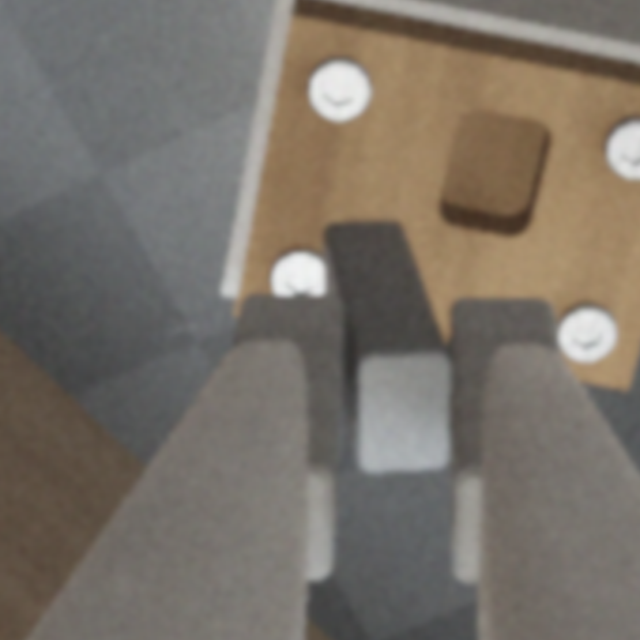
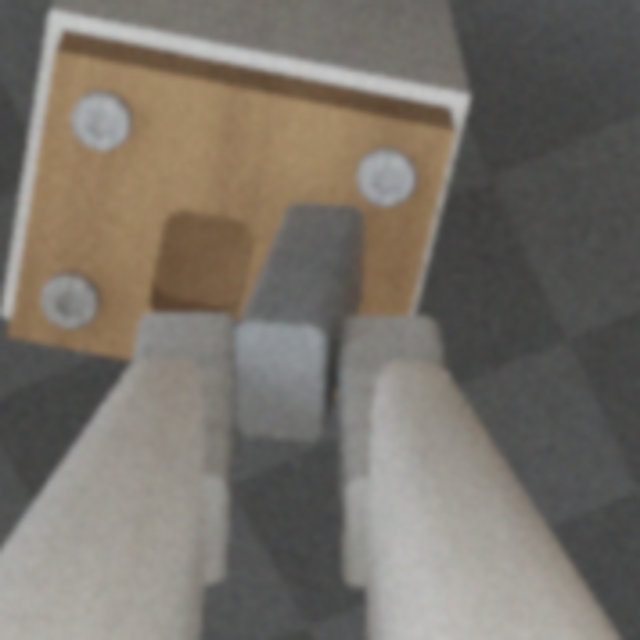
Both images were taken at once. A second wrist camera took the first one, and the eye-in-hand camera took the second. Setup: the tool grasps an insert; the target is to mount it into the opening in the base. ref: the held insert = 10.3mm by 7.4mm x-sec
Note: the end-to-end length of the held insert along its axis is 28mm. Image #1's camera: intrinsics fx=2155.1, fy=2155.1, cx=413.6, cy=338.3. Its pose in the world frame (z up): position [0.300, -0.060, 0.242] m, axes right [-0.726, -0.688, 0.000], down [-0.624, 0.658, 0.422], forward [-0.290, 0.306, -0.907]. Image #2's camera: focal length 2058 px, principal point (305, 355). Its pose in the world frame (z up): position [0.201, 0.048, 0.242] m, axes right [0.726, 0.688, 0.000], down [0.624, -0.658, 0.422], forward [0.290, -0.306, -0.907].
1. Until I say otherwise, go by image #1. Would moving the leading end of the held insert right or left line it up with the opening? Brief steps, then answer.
Tip at (363, 273), opening at (494, 174)
Gap along the axis ≈ 10.0 mm
Pushed straight in, it lands at (365, 230)
Its miss has a component of 130.2 px left
Scale that way ≈ 10.88 px/mm
Offset = 130.2 / 10.88 = 12.0 mm
Answer: Right
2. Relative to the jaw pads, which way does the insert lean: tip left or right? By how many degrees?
Left, 8°
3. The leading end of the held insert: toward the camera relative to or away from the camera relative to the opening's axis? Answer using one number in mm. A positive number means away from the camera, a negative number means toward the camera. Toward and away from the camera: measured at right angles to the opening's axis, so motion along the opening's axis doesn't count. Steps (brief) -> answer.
Image #1: tip at (363, 273), opening at (494, 174)
Image #2: tip at (324, 255), opening at (201, 270)
Let g be the gap along the axis, d the offset away from image #1's camera, and s the offset to the right in image #1
s ≈ -12.0 mm
In image #1 it looks 7.6 mm out along the axis: 0.35 g + 0.93 d + 0.08 s = 7.6
In image #2 it looks -2.7 mm out along the axis: 0.39 g - 0.91 d + 0.14 s = -2.7
Solving: g = 10.0 mm, d = 5.4 mm
Answer: 5.4
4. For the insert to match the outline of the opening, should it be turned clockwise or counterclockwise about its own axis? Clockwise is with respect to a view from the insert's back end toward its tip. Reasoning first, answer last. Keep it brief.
Across its tip, its midline runs from (321, 274) to (404, 271)
Matched to the opening, that would run from (322, 267) to (403, 278)
So it's rolled about 11° counterclockwise
Answer: Clockwise
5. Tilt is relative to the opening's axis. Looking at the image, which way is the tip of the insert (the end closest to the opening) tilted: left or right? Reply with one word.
left
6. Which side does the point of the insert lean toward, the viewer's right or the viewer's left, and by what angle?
The viewer's left, 8°
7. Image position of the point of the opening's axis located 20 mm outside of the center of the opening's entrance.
(502, 258)
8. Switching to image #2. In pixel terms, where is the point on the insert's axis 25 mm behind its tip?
(284, 370)
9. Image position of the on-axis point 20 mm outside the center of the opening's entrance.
(190, 357)
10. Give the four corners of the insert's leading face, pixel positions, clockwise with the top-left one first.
(285, 200), (366, 205), (362, 309), (283, 303)
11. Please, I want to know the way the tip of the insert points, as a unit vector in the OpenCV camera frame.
[0.14, -0.42, 0.90]
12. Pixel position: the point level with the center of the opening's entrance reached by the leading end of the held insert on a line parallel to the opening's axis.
(323, 216)
